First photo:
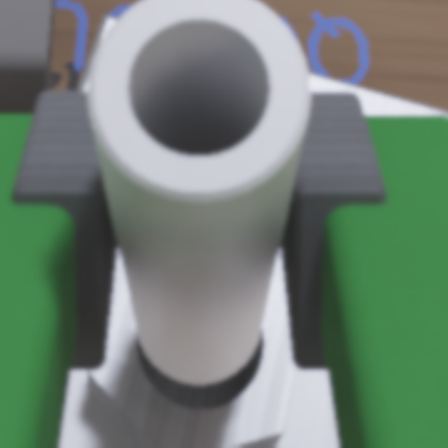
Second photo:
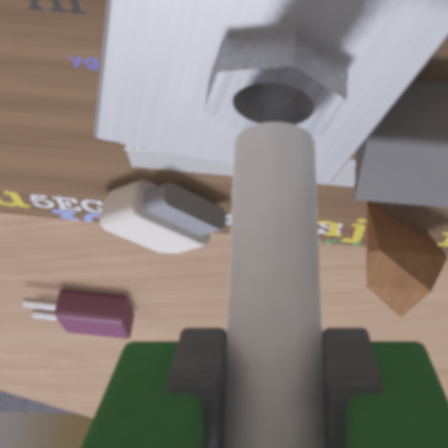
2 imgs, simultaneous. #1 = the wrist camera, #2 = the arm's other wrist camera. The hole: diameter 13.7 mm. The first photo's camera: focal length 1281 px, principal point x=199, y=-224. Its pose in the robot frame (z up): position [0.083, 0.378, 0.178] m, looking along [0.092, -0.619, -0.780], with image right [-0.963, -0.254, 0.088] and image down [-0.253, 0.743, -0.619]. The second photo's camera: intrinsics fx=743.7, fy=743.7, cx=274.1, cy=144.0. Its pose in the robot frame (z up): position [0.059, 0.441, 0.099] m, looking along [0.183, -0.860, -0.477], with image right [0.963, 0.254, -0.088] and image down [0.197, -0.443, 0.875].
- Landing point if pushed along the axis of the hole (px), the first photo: x=193, y=333
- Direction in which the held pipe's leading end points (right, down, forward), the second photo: [0.00, -0.83, 0.55]
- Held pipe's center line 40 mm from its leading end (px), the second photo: x=274, y=400
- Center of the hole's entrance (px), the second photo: x=273, y=105
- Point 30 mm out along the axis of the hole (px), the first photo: x=231, y=245
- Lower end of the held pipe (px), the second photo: x=274, y=145
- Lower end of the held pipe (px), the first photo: x=199, y=314
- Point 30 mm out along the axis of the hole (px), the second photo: x=255, y=281
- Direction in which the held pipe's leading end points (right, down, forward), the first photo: [0.00, 0.55, 0.84]
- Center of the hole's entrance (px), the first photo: x=200, y=339
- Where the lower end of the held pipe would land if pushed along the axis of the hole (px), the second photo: x=278, y=108

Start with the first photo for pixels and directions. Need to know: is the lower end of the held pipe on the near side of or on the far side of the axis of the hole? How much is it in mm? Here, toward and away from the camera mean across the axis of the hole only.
Far side, 0.3 mm

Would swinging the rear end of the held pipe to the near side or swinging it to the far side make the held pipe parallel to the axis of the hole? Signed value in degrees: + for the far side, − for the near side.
6

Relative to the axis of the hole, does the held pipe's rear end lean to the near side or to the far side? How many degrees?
Near side, 6°
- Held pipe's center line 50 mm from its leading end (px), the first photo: x=199, y=170

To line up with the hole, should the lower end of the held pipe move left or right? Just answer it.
Right

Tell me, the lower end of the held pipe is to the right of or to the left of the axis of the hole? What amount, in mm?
Left, 1.0 mm

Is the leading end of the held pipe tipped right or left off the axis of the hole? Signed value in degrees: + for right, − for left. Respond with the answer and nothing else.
3

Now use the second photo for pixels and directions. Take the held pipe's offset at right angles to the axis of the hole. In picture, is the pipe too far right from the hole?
Yes

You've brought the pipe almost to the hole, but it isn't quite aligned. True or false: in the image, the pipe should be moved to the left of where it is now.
True
